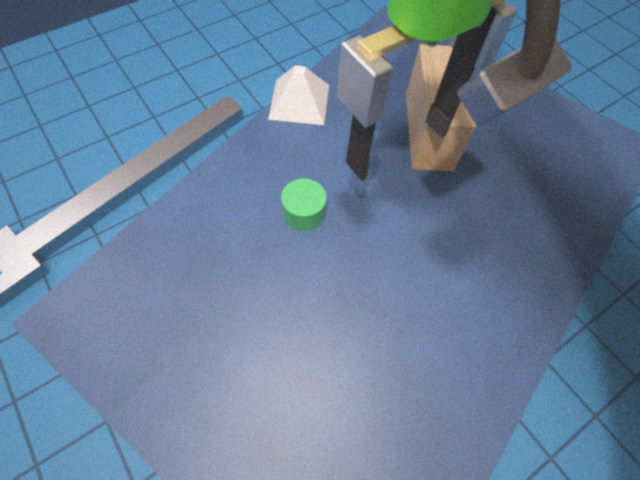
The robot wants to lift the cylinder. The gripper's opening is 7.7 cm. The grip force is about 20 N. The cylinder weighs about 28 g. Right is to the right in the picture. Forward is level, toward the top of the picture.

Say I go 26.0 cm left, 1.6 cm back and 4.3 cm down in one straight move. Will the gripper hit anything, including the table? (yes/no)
no
